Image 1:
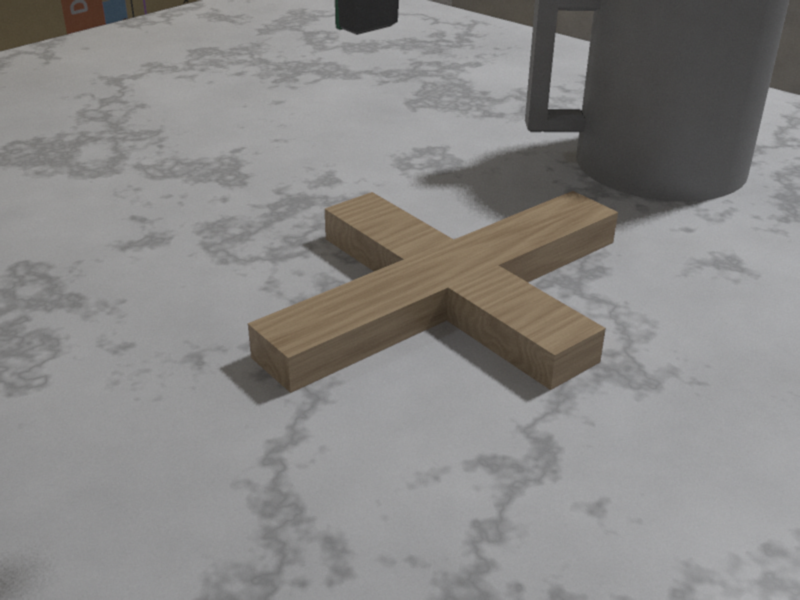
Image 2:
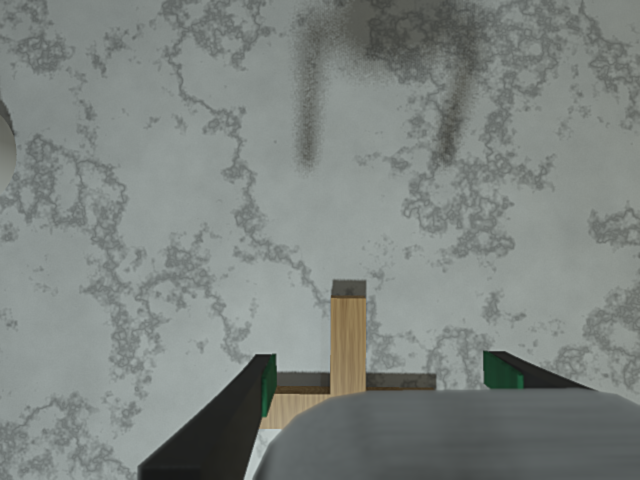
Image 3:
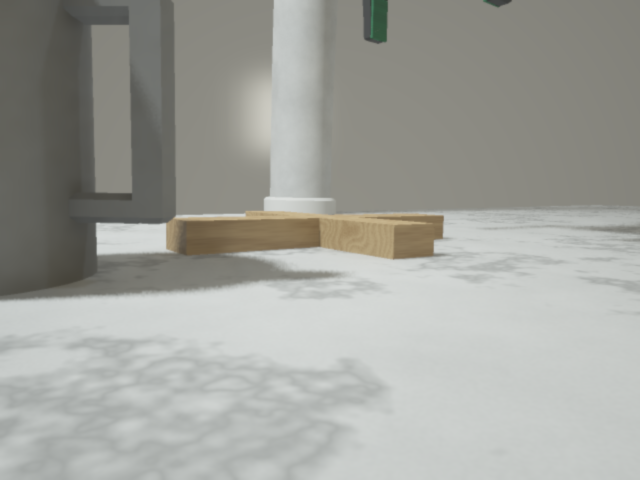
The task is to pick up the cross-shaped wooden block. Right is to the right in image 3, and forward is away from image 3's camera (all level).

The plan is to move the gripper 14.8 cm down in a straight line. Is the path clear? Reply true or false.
false
